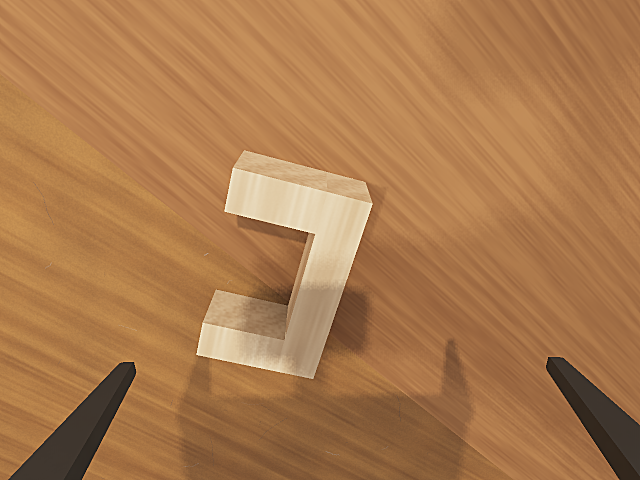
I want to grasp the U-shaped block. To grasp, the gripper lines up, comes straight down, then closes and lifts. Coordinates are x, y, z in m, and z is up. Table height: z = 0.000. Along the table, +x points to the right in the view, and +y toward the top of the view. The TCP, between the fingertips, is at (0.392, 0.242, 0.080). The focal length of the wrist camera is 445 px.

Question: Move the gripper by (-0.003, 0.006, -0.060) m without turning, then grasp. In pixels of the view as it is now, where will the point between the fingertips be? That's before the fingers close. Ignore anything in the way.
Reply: (324, 245)

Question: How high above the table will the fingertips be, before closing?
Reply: 0.020 m

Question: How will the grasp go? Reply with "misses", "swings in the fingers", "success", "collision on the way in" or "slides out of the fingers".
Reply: success

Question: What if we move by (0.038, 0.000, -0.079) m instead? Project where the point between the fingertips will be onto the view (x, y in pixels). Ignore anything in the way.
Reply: (422, 237)

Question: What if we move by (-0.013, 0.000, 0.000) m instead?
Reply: (289, 364)

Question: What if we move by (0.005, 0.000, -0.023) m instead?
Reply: (354, 313)

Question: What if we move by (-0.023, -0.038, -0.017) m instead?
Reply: (265, 423)

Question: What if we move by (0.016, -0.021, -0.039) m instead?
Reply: (378, 336)

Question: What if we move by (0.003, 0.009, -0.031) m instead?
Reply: (345, 274)

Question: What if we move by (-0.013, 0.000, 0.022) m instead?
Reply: (283, 433)
